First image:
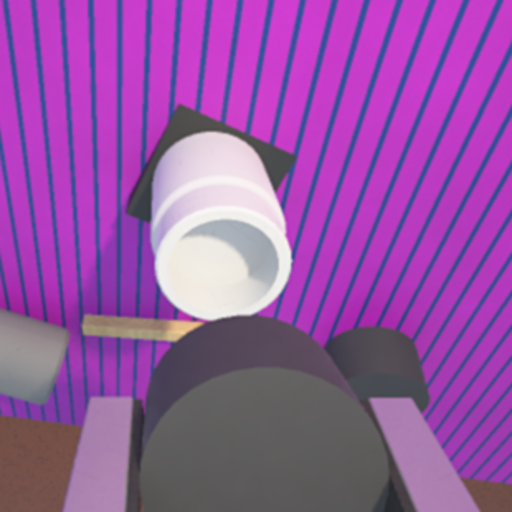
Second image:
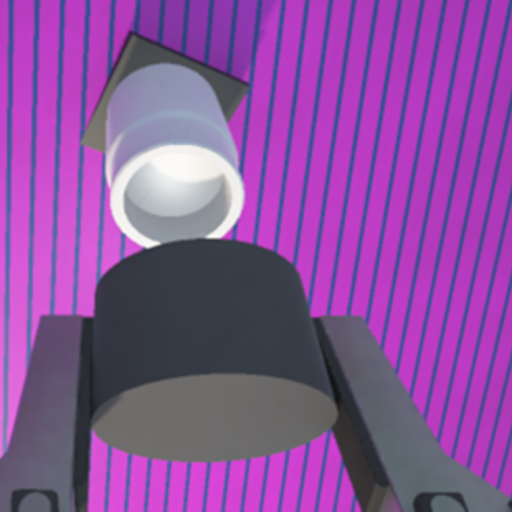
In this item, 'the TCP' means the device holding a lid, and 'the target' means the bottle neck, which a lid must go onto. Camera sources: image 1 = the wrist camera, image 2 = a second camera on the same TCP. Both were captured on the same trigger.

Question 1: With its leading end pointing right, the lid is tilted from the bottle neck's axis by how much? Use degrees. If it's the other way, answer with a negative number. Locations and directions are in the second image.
3
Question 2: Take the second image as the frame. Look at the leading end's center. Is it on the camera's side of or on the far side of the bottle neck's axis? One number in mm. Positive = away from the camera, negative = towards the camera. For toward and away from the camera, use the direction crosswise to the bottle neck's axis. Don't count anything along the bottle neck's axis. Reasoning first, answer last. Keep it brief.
The second image: leading end at x=196, y=297, bottle neck at x=177, y=201
The first image: leading end at x=244, y=408, bottle neck at x=223, y=268
Let g be the gap along the axis, d the offset away from the second image's camera, and s the offset to the right in the second image
s ≈ 0.6 mm
In the second image it looks 21.1 mm out along the axis: 0.57 g + 0.82 d = 21.1
In the first image it looks 31.8 mm out along the axis: 0.55 g - 0.84 d + 0.01 s = 31.8
Solving: g = 47.1 mm, d = -7.0 mm
Final answer: -7.0
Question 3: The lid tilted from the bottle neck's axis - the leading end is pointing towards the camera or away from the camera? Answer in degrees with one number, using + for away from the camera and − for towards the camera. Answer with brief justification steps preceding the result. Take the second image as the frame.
Leading end at x=196, y=297
20 mm back along its center line: x=208, y=391
If it were straight, that would be at x=210, y=374
The difference has a component of 20.7 px away from the camera
At about 3.62 px/mm, that's 20.7 / 3.62 = 5.7 mm
Its rear end leans asin(5.7 / 20) = 17° that way, so its leading end points towards the camera
Final answer: -17
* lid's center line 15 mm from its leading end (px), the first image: x=254, y=447
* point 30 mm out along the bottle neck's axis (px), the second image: x=189, y=269
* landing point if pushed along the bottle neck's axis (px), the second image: x=176, y=180
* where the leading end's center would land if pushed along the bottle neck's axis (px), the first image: x=224, y=288
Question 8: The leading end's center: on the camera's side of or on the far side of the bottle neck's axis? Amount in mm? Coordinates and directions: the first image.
7.1 mm to the far side
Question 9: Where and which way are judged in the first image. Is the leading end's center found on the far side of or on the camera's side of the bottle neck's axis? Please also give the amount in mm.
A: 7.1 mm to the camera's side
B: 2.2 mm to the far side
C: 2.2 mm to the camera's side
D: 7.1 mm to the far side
D
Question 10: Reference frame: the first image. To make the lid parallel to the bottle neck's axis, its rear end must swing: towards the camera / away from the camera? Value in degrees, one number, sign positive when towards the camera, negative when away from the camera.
-17
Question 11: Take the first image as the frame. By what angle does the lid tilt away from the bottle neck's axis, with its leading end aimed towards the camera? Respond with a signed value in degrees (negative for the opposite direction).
-17
